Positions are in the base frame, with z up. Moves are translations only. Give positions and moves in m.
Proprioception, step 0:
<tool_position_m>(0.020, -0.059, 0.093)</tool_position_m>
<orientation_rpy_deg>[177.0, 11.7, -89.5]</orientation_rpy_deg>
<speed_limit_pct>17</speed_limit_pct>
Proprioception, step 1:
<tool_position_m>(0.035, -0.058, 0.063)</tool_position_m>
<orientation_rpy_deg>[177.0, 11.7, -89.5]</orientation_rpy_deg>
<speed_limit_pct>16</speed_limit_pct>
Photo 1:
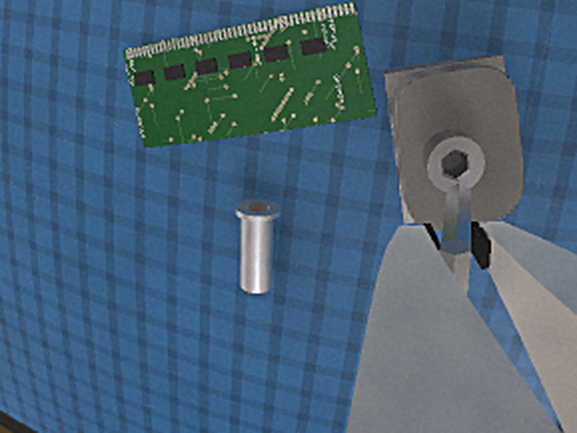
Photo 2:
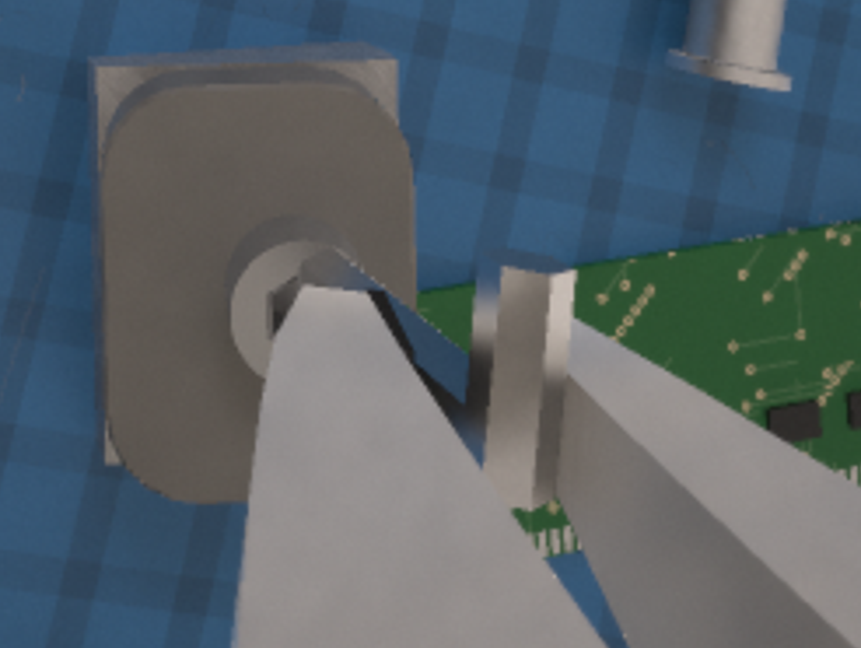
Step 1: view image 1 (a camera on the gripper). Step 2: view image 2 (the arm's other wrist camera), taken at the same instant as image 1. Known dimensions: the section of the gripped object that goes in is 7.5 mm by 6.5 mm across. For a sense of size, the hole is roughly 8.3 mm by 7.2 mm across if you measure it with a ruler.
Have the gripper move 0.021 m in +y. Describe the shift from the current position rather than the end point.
(0.000, 0.021, 0.000)
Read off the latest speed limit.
16%
